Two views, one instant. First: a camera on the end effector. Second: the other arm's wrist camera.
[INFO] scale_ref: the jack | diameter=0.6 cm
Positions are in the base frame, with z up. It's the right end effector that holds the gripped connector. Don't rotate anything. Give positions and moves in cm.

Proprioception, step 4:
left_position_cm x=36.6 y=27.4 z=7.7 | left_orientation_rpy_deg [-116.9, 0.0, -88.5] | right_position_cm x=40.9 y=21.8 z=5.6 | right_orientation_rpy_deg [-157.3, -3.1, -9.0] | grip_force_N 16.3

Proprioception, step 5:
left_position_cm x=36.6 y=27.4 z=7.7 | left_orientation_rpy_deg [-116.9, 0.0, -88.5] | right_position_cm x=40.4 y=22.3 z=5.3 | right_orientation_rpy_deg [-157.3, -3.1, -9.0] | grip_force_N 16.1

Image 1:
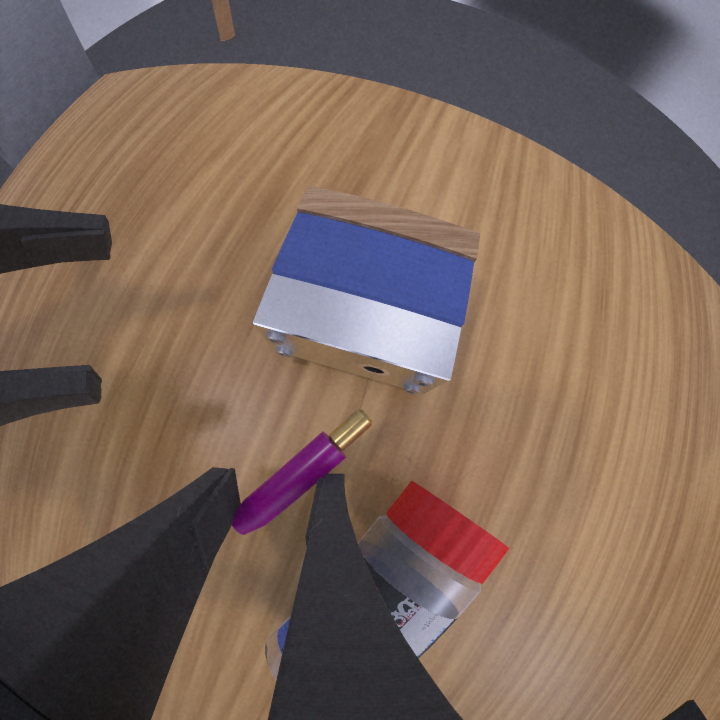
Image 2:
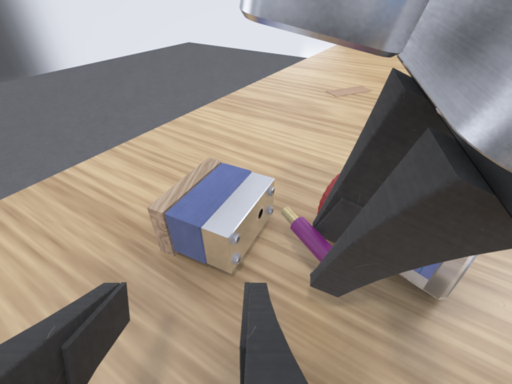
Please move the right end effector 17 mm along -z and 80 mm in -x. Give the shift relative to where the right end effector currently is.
x=-8.0 y=0.0 z=-1.7
